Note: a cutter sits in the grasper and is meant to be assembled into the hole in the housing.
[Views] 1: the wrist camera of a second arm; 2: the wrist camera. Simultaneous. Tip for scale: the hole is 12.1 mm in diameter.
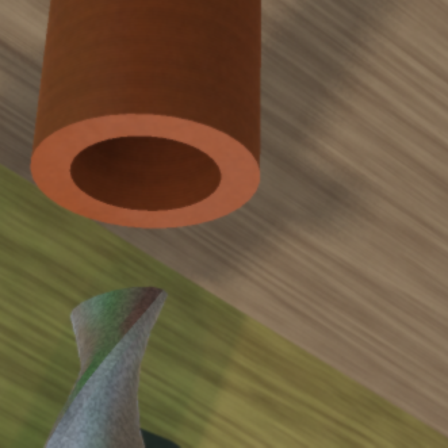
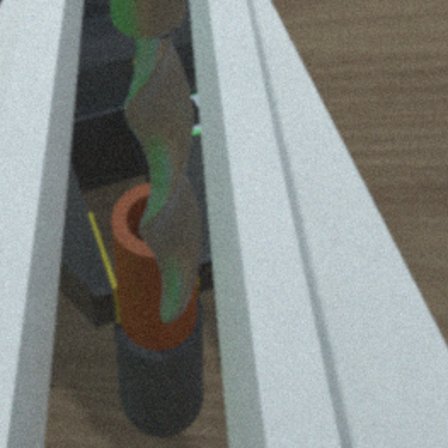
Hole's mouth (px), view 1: (145, 175)
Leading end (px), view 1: (118, 305)
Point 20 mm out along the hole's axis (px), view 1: (130, 418)
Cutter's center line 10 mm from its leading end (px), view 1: (105, 411)
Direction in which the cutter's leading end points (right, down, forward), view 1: [0.05, -0.82, 0.57]
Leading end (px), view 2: (176, 295)
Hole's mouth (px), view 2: (153, 218)
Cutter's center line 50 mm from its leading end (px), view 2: (157, 104)
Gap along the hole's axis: 2.7 mm
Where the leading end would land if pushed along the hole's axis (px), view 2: (177, 304)
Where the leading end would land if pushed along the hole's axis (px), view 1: (120, 279)

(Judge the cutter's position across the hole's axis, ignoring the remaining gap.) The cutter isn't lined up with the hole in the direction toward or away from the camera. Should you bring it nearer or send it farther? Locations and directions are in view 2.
Farther

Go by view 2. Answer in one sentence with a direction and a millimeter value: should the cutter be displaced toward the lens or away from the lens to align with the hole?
It should be displaced 19.4 mm away from the lens.

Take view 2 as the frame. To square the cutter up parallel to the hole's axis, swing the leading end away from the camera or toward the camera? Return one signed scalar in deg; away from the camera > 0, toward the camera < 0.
0

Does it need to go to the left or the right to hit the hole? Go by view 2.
left

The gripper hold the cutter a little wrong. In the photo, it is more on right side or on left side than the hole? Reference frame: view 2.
Right side

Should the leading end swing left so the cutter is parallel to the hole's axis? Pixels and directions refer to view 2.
Yes
